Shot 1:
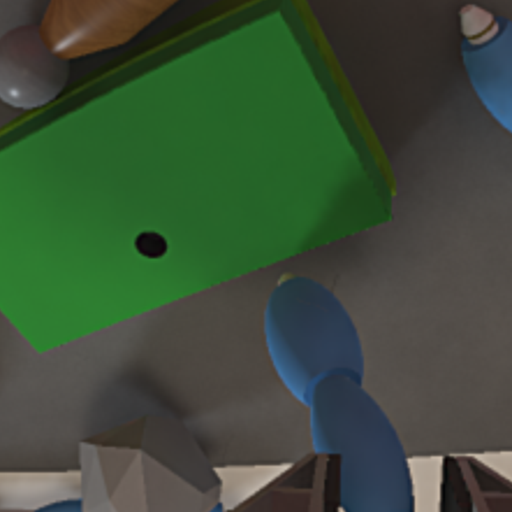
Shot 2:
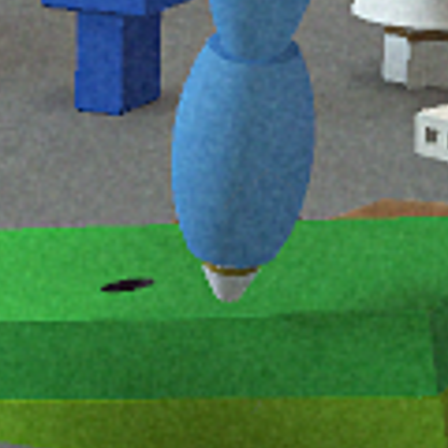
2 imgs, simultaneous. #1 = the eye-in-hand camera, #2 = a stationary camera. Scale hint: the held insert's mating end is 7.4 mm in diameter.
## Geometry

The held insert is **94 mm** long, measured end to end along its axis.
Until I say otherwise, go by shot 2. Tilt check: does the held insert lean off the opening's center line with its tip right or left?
left
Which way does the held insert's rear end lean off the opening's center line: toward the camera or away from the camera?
toward
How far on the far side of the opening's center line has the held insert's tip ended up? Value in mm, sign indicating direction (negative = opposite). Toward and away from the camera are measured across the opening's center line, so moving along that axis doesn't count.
-29.4
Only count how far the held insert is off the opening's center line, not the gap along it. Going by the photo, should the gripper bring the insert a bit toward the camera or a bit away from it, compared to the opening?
A bit away from the camera, 29.4 mm.
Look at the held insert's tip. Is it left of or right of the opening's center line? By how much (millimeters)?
right, 13.4 mm
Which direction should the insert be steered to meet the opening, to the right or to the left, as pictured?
It should be steered to the left.
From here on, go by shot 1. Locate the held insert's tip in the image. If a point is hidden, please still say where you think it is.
(286, 278)
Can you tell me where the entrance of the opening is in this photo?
(151, 245)
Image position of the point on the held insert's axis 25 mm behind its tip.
(317, 352)
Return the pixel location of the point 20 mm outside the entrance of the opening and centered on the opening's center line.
(132, 301)
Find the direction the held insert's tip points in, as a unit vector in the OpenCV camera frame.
[-0.31, -0.66, 0.69]
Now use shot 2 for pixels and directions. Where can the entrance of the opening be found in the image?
(127, 285)
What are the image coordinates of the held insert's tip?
(228, 295)
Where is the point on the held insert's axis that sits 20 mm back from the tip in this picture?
(242, 158)
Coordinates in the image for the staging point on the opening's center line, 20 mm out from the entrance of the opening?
(112, 146)
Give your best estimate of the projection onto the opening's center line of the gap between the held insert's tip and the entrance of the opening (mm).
3.3 mm
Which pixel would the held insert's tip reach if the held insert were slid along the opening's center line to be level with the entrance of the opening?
(230, 320)
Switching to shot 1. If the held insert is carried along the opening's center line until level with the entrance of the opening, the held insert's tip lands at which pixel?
(288, 269)
